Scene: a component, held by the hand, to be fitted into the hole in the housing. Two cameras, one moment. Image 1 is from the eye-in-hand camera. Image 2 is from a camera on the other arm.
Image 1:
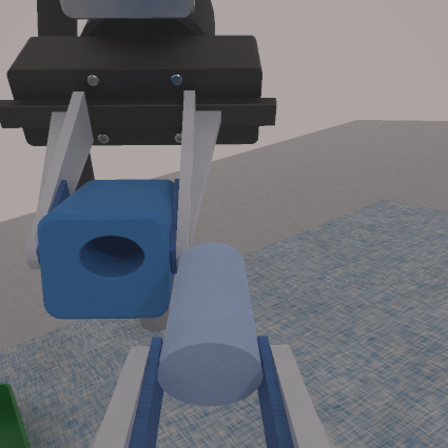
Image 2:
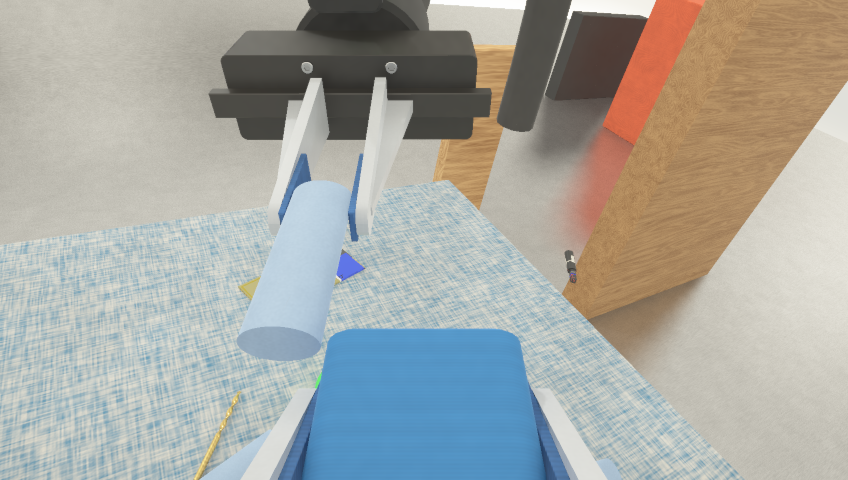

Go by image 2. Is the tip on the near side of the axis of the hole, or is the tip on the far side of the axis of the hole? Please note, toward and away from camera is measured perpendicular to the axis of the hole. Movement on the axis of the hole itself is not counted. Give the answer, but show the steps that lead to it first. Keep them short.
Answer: Image 2: tip at (278, 344), hole at (411, 363)
Image 1: tip at (211, 263), hole at (111, 257)
Let g be the gap along the axis, d the offset away from image 2's camera, and s the offset to the right in image 2
s ≈ -27.4 mm
In image 2 it looks 3.4 mm out along the axis: 0.82 g - 0.57 d - 0.1 s = 3.4
In image 1 it looks -11.1 mm out along the axis: 0.38 g + 0.69 d + 0.62 s = -11.1
Solving: g = 4.9 mm, d = 5.9 mm
=> far side
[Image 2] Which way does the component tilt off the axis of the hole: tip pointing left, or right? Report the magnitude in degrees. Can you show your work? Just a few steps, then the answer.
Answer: Tip at (278, 344)
50 mm back along its center line: (320, 203)
If it were straight, that would be at (319, 204)
The difference has a component of 1.6 px right
At about 3.52 px/mm, that's 1.6 / 3.52 = 0.5 mm
Its tail end leans asin(0.5 / 50) = 1° that way, so its tip points left
=> left, 1°
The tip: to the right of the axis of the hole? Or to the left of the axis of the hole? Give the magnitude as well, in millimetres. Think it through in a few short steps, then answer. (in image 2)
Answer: Tip at (278, 344), hole at (411, 363)
Gap along the axis ≈ 4.9 mm
Pushed straight in, it lands at (272, 364)
Its miss has a component of 137.2 px left
Scale that way ≈ 5.01 px/mm
Offset = 137.2 / 5.01 = 27.4 mm
=> left, 27.4 mm
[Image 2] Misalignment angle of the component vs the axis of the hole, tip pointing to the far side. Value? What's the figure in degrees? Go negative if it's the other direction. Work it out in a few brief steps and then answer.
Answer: Tip at (278, 344)
50 mm back along its center line: (320, 203)
If it were straight, that would be at (319, 204)
The difference has a component of 0.8 px to the near side
At about 2.75 px/mm, that's 0.8 / 2.75 = 0.3 mm
Its tail end leans asin(0.3 / 50) = 0° that way
=> 0
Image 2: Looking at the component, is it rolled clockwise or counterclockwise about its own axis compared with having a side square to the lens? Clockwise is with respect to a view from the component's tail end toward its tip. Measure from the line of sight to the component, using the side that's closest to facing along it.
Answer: clockwise
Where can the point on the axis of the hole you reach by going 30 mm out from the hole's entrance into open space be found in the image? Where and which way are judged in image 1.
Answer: (85, 303)
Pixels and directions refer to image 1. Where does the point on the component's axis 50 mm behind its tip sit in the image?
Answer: (210, 363)
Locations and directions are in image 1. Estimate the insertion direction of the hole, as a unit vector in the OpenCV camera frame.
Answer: [-0.01, -0.22, 0.98]
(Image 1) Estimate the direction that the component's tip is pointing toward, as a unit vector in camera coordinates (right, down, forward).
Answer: [0.00, -0.22, 0.98]
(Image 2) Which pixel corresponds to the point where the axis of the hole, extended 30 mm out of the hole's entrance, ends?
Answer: (414, 262)
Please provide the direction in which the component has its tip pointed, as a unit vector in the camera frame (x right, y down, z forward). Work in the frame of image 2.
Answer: [-0.01, 0.65, -0.76]
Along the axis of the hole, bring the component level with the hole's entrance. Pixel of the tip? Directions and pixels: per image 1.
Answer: (211, 256)
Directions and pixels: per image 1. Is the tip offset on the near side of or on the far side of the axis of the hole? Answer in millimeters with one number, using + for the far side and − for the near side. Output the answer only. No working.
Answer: -7.6
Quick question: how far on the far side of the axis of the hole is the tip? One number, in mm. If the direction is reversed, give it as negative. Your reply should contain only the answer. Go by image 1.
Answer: -7.6
